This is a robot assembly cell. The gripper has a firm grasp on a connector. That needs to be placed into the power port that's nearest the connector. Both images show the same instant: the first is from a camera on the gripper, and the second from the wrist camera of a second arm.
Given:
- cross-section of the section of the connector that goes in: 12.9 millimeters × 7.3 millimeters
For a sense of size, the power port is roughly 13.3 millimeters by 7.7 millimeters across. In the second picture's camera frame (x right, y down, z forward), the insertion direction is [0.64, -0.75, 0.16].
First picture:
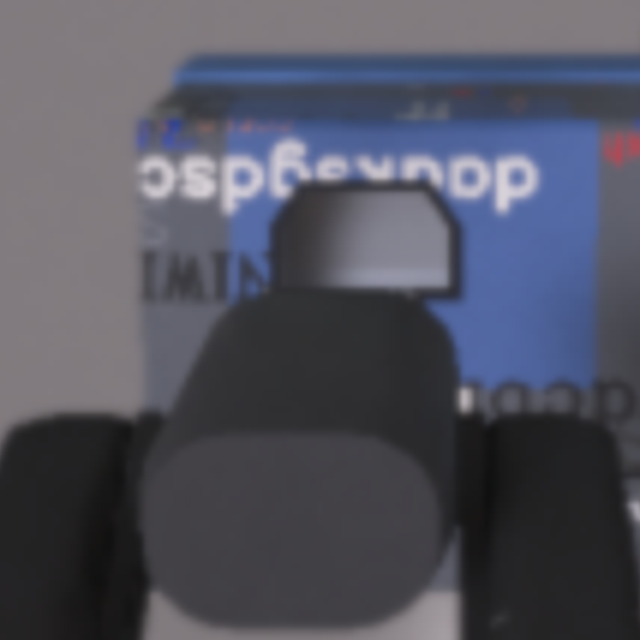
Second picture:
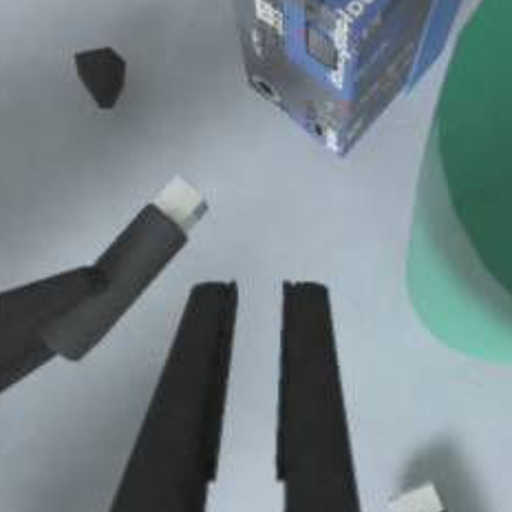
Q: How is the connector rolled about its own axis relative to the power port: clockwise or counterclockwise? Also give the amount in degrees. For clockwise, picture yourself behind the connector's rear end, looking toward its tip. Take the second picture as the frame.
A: 0°
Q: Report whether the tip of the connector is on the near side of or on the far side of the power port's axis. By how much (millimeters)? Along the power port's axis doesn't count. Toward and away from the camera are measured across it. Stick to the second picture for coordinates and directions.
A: 0 mm
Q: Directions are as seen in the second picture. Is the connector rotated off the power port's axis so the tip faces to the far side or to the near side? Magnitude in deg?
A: 0°
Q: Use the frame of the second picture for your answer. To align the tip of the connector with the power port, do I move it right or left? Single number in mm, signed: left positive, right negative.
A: 0
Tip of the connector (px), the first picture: [337, 346]
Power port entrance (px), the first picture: [365, 240]
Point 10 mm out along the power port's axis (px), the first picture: [360, 260]
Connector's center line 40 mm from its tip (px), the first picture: [297, 510]
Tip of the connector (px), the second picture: [195, 192]
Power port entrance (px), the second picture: [321, 48]
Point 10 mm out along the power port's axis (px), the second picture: [294, 80]
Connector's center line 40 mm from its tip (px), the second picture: [70, 332]
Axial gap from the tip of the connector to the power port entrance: 44 mm
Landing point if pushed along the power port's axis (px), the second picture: [322, 49]
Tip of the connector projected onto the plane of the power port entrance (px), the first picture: [364, 238]
